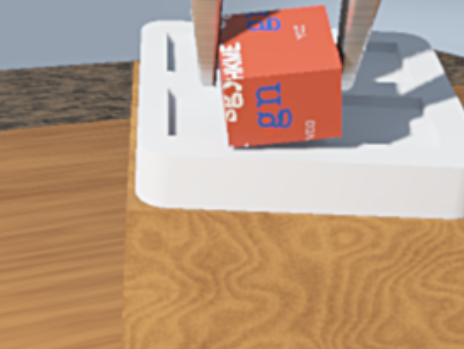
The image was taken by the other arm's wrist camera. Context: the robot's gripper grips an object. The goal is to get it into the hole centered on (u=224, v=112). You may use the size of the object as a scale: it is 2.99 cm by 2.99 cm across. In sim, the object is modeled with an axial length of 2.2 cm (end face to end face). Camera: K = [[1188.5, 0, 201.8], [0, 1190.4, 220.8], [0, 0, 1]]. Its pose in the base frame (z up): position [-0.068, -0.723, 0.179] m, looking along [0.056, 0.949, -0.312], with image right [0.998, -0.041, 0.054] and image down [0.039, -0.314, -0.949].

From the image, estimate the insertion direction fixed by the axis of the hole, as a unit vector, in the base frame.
[0.00, 0.21, -0.98]

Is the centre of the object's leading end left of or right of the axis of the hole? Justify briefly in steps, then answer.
Leading end at (278, 108), hole at (224, 112)
Gap along the axis ≈ 6.4 mm
Pushed straight in, it lands at (276, 129)
Its miss has a component of 53.2 px right
Scale that way ≈ 3.6 px/mm
Offset = 53.2 / 3.6 = 14.8 mm
=> Right

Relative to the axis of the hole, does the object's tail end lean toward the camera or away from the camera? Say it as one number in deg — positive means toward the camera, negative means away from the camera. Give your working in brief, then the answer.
If it were straight, the object would be seen about 65° from end-on
It's seen about 53° from end-on
Its tail end leans 65 - 53 = 12° toward the camera, so its leading end points away from the camera
=> 12

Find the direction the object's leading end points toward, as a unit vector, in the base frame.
[0.14, 0.40, -0.91]

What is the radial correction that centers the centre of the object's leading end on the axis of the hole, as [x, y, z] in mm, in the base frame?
[-13.9, 9.4, 2.0]

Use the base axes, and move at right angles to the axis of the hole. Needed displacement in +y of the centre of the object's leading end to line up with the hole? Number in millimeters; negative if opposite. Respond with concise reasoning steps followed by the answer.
Move right ≈ -14.8 mm, along [0.99, -0.10, -0.02]
Move away from the camera ≈ 8.1 mm, along [0.10, 0.97, 0.21]
y: -14.8 × -0.1 + 8.1 × 0.97 = 9.3 mm
=> 9.3

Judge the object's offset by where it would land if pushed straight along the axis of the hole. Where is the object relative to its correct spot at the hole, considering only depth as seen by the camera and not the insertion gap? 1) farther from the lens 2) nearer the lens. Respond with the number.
2

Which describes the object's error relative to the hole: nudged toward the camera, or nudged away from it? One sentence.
It's nudged toward the camera.

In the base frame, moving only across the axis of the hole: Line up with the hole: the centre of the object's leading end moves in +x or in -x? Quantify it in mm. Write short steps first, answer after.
Move right ≈ -14.8 mm, along [0.99, -0.10, -0.02]
Move away from the camera ≈ 8.1 mm, along [0.10, 0.97, 0.21]
x: -14.8 × 0.99 + 8.1 × 0.1 = -13.8 mm
=> 13.8 mm -x

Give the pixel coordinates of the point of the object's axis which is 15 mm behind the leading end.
(276, 62)

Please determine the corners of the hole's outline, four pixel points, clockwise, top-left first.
(167, 86), (276, 91), (286, 140), (167, 135)

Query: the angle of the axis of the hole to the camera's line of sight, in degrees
65

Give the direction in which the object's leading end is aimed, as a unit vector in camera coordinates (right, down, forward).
[0.07, 0.74, 0.67]
